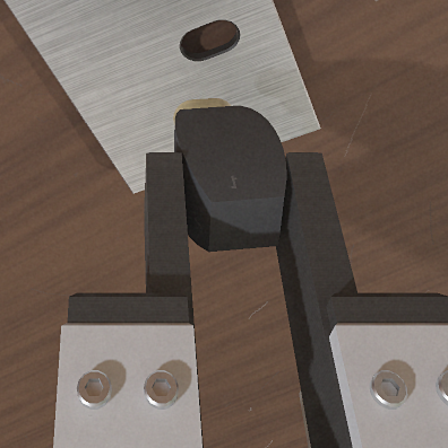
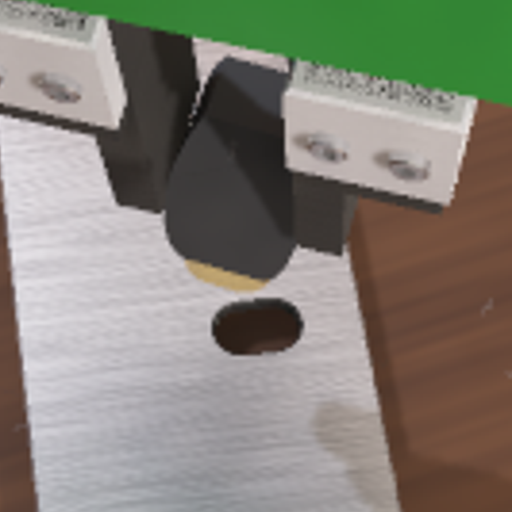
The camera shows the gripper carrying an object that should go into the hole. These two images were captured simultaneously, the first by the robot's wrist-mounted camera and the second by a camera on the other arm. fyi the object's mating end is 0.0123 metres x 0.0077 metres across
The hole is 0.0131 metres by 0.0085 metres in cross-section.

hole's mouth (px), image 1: (209, 41)
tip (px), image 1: (202, 114)
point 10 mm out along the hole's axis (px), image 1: (216, 67)
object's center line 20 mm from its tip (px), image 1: (226, 174)
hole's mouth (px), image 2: (257, 326)
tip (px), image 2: (227, 266)
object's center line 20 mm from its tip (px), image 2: (247, 171)
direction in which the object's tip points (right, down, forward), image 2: [-0.11, 0.48, 0.87]
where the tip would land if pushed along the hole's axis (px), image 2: (223, 335)
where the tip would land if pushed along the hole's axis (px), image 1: (189, 52)

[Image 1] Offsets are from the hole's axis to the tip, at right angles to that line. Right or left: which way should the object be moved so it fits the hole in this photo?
right

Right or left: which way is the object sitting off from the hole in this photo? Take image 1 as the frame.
left

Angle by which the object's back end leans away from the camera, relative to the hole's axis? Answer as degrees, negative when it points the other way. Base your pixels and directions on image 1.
-8.2

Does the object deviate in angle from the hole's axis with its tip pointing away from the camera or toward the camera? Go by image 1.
away

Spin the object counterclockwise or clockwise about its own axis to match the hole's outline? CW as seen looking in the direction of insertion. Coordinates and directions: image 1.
counterclockwise

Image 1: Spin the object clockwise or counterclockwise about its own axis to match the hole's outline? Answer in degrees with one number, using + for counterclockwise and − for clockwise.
24.1

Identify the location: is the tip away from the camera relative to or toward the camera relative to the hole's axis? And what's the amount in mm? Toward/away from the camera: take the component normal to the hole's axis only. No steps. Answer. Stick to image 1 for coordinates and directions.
1.7 mm away

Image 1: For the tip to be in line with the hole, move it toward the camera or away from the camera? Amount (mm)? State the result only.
1.7 mm toward

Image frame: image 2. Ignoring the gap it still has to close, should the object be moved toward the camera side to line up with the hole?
No
